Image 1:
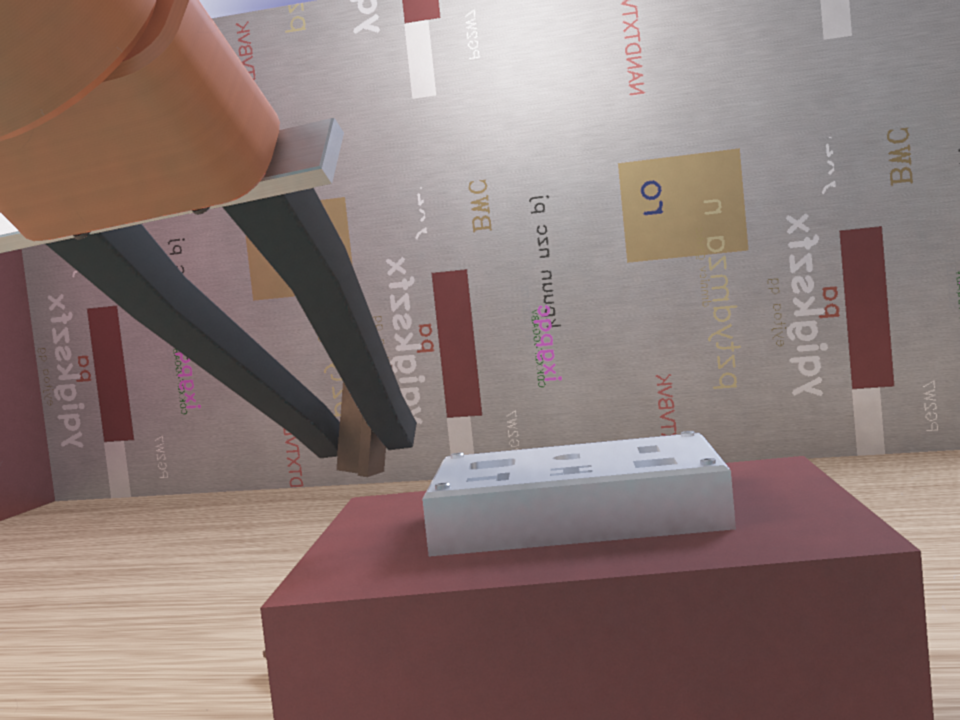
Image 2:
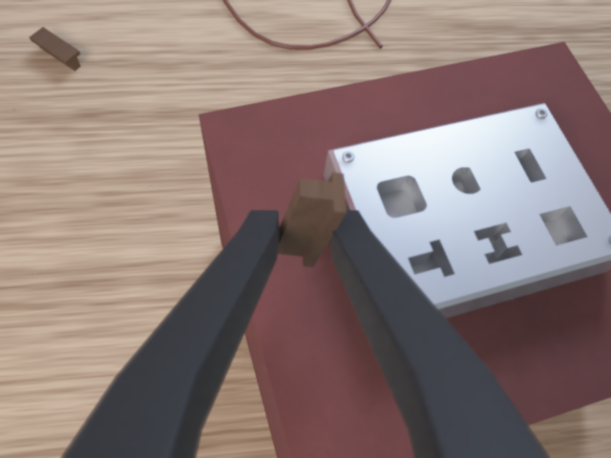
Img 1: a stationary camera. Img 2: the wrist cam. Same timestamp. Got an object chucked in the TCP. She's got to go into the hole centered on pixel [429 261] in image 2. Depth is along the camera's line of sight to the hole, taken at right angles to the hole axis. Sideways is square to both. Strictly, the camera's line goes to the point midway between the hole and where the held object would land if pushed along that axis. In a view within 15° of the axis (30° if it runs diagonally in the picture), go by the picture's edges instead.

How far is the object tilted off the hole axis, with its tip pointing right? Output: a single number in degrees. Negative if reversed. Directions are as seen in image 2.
-8

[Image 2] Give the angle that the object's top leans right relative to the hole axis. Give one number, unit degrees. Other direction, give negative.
+8

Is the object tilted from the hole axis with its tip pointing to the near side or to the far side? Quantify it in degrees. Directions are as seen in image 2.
Near side, 7 degrees

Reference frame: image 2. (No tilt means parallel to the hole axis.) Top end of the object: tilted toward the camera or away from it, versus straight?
Away

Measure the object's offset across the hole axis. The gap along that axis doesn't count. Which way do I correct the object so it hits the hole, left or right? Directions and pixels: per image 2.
right

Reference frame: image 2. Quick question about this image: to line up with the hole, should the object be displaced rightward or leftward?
It should be displaced rightward.

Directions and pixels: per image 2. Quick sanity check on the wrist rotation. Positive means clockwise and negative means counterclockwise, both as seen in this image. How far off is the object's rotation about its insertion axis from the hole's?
17°

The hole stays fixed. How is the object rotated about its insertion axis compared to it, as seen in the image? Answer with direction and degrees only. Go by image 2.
clockwise 17 degrees

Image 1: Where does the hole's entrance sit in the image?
[488, 478]

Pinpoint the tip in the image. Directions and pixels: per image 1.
[358, 471]

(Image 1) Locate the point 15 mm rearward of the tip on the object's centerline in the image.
[361, 424]

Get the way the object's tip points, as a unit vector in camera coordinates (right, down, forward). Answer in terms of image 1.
[-0.08, 0.99, 0.09]

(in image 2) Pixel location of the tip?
[294, 247]

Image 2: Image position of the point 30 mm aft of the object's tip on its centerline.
[318, 197]

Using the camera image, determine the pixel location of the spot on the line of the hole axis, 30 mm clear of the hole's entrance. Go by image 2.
[458, 219]

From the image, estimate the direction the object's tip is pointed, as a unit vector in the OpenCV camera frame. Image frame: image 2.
[-0.24, 0.48, 0.85]

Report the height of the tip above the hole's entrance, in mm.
3 mm

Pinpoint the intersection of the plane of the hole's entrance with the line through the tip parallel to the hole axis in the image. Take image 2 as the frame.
[293, 251]

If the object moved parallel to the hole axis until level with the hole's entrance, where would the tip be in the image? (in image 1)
[359, 481]

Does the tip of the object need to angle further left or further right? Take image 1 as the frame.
Further right

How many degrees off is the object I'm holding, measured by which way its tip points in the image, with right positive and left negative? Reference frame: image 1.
-11°
